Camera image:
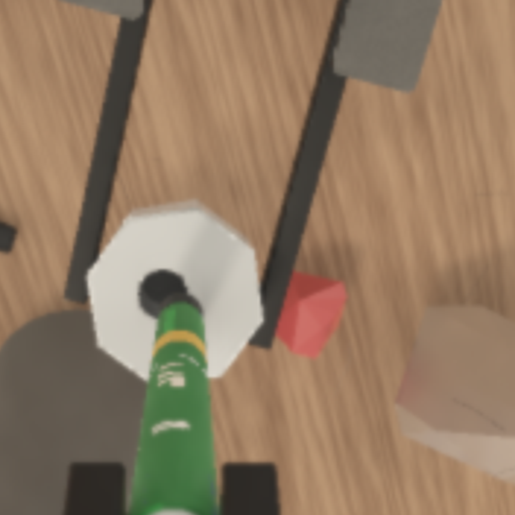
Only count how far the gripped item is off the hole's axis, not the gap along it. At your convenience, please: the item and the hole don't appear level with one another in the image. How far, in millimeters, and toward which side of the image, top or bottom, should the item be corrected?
Toward the top, 3 mm
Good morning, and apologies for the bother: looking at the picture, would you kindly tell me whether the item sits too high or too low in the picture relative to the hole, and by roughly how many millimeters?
Too low, by 3 mm
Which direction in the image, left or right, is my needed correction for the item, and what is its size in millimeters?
Left, 3 mm
